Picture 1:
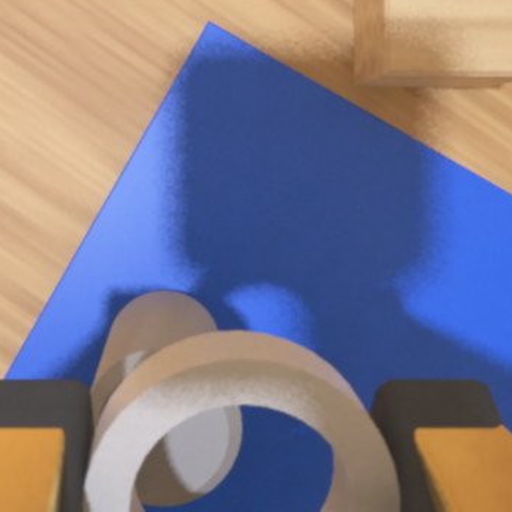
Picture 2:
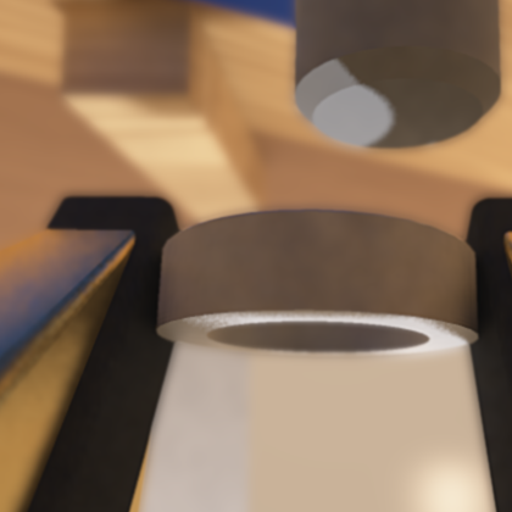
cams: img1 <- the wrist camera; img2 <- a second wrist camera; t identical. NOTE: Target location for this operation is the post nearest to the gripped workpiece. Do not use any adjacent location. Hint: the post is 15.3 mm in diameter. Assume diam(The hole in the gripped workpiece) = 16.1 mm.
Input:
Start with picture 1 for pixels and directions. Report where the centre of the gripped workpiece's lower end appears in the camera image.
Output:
x=233, y=466

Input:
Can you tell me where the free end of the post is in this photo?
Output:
x=162, y=432

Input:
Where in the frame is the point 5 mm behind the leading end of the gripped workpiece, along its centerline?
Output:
x=240, y=503

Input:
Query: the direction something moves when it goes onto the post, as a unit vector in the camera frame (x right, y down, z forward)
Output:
[0.01, -0.01, 1.00]

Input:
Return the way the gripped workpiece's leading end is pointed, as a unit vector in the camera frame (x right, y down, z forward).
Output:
[0.00, -0.12, 0.99]

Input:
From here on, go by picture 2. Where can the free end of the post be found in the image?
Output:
x=396, y=119

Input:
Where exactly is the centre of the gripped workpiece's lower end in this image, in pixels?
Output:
x=320, y=261

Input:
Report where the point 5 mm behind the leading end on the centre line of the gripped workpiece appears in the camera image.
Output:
x=319, y=327

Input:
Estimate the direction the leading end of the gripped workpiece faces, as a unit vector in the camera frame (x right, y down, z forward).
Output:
[0.01, -0.98, 0.20]

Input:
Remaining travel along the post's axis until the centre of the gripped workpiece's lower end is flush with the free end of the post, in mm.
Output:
10 mm

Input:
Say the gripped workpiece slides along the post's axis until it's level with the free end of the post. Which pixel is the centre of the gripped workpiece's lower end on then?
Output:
x=320, y=127

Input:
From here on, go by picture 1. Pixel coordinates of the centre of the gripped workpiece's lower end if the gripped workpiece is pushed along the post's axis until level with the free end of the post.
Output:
x=223, y=418

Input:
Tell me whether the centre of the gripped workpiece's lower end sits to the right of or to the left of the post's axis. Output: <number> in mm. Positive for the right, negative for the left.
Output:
6

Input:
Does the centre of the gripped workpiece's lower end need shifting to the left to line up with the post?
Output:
yes

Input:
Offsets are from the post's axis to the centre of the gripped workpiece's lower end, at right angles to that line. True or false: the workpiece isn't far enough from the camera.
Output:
True

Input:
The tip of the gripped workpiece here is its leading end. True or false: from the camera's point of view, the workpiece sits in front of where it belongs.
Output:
True

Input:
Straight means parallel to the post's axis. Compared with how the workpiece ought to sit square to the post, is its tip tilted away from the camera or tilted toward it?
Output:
Toward it

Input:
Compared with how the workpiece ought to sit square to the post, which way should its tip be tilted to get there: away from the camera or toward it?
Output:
Away from the camera

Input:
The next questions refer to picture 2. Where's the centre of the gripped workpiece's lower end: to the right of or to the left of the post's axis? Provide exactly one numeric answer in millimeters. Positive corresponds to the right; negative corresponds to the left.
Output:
-6

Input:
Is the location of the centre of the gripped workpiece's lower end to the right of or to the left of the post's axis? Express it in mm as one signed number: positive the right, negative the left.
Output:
-6
